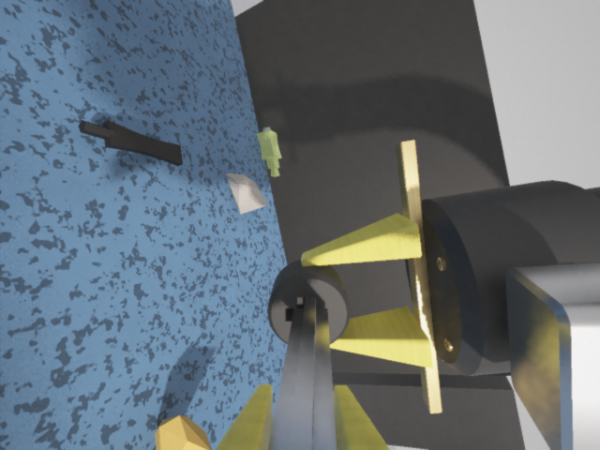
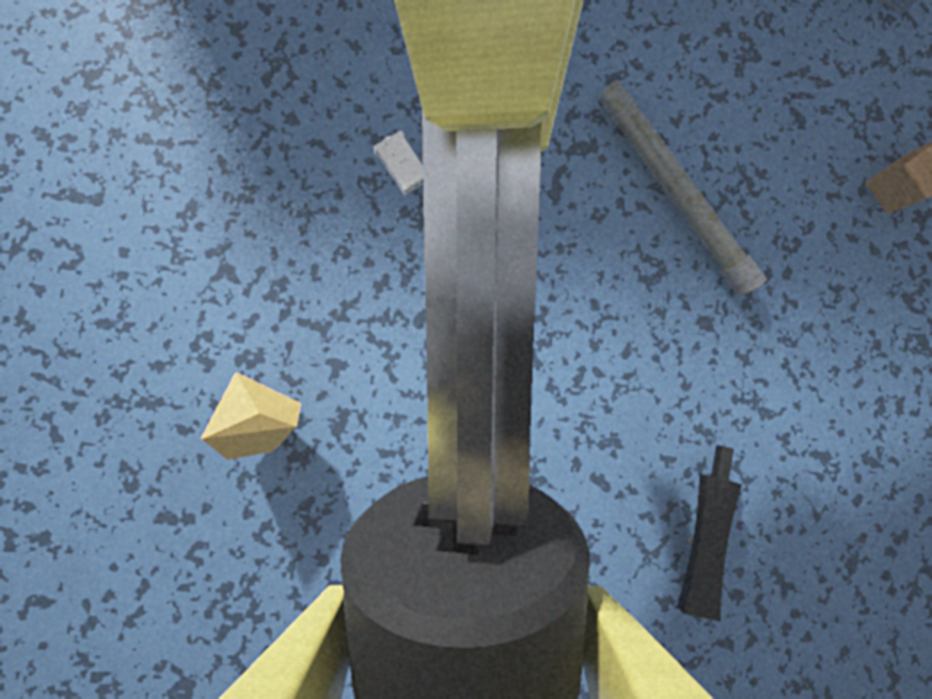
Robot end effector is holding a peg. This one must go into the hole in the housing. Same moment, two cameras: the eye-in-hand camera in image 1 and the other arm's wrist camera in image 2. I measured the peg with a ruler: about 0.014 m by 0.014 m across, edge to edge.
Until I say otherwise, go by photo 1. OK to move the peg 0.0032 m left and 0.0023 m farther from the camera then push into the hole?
Not yet. Swing the peg's tail end 3° right, pivoting on its tip. Then make that move, and guide it straight in.
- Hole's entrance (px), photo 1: x=303, y=314
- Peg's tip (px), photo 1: x=310, y=312
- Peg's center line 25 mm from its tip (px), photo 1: x=308, y=347
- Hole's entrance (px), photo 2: x=466, y=517
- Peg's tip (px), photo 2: x=479, y=517
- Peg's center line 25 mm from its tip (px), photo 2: x=480, y=350
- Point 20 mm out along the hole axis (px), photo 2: x=465, y=396
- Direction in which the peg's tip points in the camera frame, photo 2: [0.00, 0.98, 0.20]
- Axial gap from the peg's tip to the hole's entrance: 0.0025 m
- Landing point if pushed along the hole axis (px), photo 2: x=479, y=532
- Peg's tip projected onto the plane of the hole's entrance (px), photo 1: x=310, y=309
